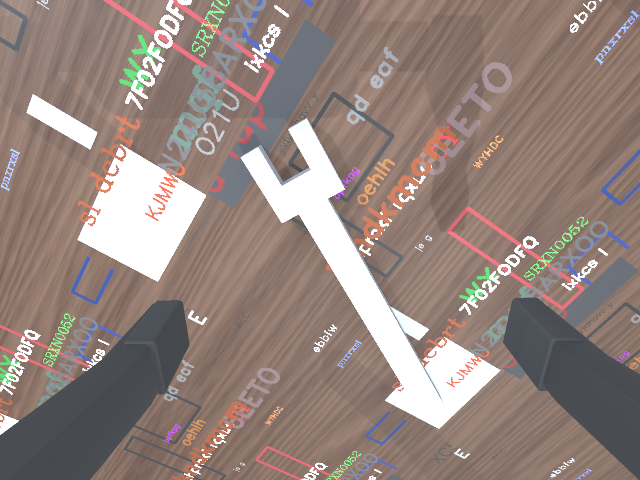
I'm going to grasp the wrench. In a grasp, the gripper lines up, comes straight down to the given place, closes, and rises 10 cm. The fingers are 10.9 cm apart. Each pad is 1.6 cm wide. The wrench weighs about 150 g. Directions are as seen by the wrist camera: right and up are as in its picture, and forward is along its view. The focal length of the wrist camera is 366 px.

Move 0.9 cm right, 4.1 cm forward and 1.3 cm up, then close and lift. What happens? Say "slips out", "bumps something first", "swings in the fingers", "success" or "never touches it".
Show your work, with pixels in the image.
Open fingertips: [239, 273] and [480, 272]
Their height above the table: 0.2 cm
Way in: clear.
The fingers overlap it by 0.5 cm from their tips.
Width at the pads: 2.3 cm
Once gripped, the pads press on it head-on.
Weight: about 150 g
Center of mass: [358, 281], 0.4 cm horizontally from the middle of where it's gripped
The pads can hold that.
Answer: success

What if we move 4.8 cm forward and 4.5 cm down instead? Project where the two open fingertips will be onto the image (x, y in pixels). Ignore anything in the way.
[224, 396] and [454, 394]

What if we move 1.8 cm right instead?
[238, 323] and [558, 321]

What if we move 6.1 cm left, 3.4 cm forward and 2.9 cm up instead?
[75, 239] and [327, 237]

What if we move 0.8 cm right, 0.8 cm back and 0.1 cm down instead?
[204, 331] and [545, 329]
